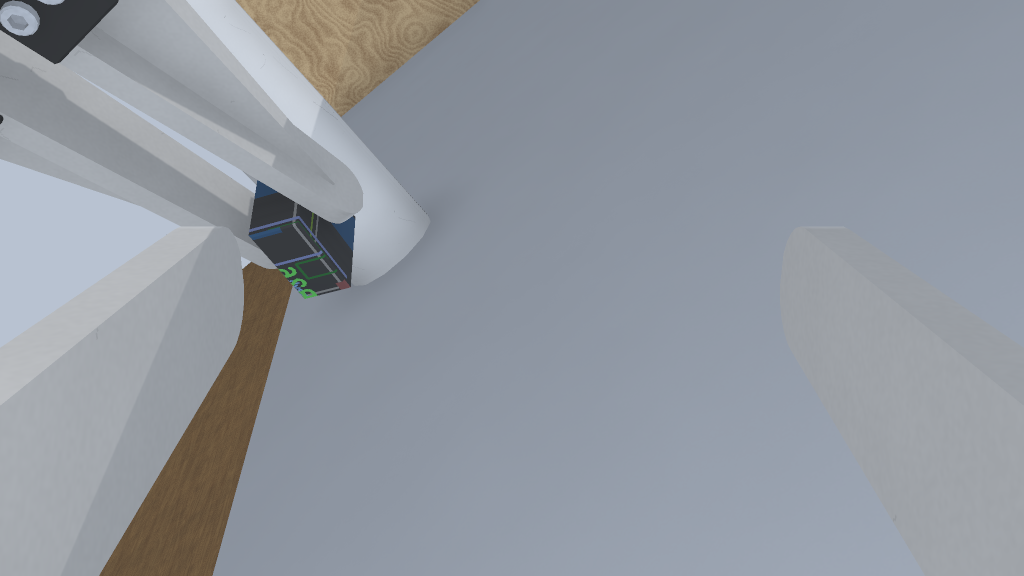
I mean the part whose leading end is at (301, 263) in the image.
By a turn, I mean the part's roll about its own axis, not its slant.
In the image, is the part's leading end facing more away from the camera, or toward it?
toward
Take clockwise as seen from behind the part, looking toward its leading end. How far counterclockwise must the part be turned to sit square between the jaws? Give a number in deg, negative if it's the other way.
-21.1
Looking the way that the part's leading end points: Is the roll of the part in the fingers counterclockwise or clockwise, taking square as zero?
counterclockwise
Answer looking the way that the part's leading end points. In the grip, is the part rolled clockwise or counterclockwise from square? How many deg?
21.1° counterclockwise
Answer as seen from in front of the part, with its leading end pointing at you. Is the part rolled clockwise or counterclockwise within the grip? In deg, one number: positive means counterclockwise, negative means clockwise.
-21.1
